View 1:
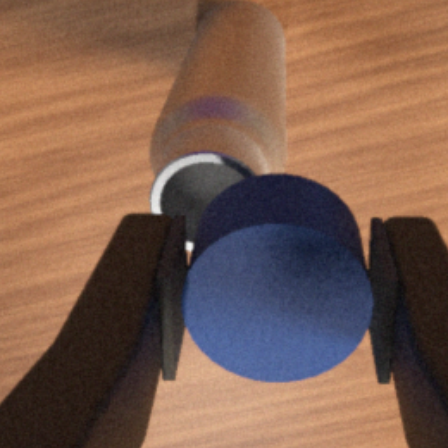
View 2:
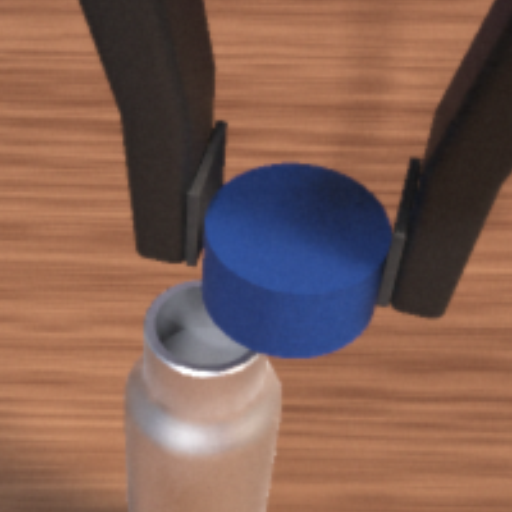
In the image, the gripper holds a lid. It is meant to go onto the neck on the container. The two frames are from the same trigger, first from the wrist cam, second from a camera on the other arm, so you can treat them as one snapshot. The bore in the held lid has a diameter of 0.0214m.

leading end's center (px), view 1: (277, 246)
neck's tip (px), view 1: (207, 205)
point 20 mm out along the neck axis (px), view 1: (193, 278)
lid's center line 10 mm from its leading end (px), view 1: (277, 288)
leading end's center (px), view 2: (288, 292)
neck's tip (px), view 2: (206, 324)
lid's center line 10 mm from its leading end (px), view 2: (295, 245)
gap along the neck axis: 12 mm
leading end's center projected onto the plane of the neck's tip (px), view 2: (281, 341)
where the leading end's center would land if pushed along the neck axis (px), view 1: (278, 206)
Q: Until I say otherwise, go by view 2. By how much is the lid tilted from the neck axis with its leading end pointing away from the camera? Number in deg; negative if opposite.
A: 0
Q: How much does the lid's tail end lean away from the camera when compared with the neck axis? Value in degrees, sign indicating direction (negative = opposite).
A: 0
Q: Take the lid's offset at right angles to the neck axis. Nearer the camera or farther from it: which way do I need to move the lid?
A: Farther from it.
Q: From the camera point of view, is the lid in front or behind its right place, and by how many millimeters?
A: In front, 2 mm
